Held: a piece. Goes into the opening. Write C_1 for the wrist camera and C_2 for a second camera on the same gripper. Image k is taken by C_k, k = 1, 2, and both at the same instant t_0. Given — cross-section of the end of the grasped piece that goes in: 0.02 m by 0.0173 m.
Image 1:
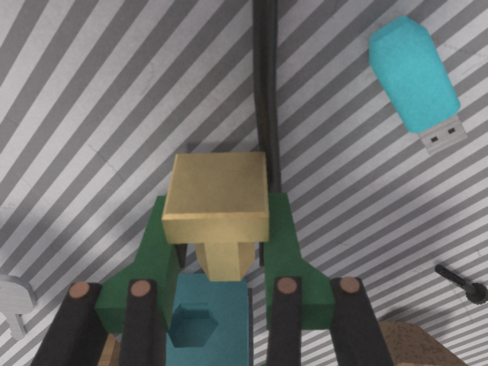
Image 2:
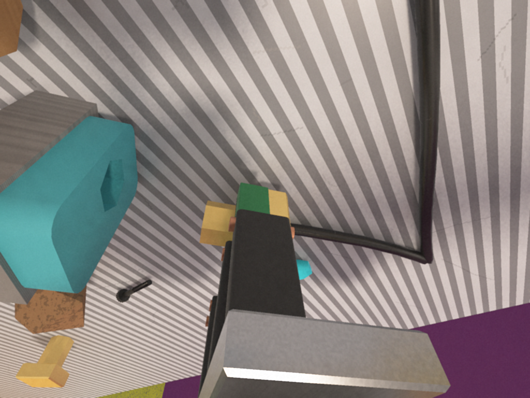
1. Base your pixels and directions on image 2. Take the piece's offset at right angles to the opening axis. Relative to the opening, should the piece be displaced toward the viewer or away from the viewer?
Toward the viewer
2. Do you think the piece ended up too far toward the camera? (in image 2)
No
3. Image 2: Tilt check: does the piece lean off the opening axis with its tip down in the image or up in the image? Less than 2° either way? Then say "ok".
ok
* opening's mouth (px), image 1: (191, 324)
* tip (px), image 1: (226, 260)
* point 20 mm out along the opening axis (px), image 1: (184, 296)
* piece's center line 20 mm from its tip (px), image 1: (222, 220)
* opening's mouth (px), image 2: (113, 184)
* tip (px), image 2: (203, 221)
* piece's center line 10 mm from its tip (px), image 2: (225, 224)
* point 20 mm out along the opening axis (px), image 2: (167, 194)
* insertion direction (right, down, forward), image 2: [-0.97, -0.18, -0.16]
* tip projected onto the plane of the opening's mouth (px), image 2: (121, 207)
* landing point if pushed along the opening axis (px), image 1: (232, 314)
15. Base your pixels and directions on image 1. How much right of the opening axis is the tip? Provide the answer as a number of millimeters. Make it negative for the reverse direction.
16.6
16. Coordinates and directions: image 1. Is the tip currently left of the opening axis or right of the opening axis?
right
